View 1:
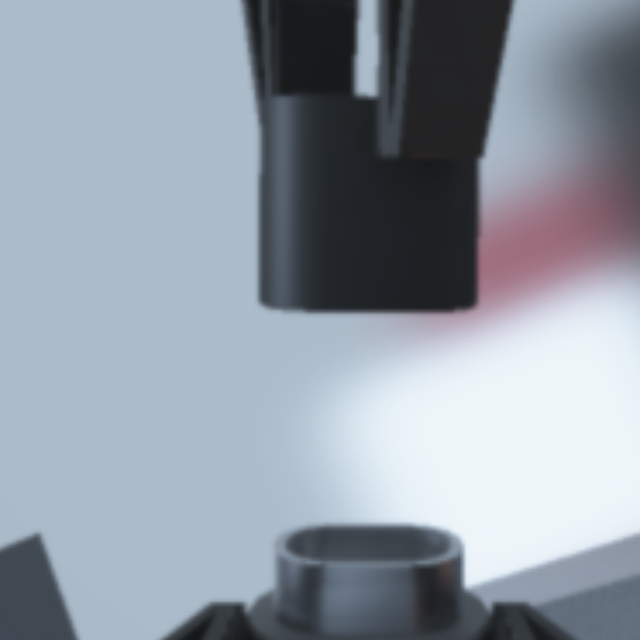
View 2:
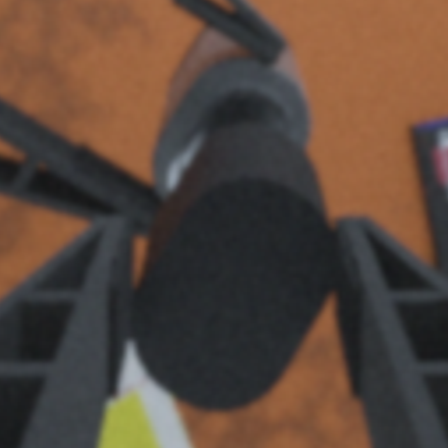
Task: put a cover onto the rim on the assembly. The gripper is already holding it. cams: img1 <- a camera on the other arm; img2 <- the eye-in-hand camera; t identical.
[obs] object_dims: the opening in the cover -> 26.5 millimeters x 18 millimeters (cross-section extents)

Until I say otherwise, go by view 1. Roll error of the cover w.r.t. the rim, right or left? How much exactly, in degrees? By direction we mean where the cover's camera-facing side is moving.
0°
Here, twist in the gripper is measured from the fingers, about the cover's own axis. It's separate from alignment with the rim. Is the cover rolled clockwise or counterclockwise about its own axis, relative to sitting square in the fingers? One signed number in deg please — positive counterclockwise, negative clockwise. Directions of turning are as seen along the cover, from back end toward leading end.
-32
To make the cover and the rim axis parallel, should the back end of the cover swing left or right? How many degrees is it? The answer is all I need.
left, 1°
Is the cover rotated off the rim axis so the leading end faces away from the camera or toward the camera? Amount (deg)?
0°
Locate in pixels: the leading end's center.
[368, 304]
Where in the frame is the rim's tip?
[368, 543]
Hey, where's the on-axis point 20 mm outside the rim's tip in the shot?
[368, 397]
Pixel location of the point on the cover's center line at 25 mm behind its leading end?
[370, 116]
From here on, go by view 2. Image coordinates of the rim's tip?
[231, 159]
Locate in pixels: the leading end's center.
[234, 220]
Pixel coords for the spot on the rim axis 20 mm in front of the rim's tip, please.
[232, 194]
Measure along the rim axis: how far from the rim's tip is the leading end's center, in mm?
32 mm
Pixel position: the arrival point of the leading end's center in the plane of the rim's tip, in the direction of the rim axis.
[233, 160]
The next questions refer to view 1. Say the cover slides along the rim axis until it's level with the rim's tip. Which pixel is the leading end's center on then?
[368, 542]
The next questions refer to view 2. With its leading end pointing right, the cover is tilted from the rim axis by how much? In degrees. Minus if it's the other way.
0
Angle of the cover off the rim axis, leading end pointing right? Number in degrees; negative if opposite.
0
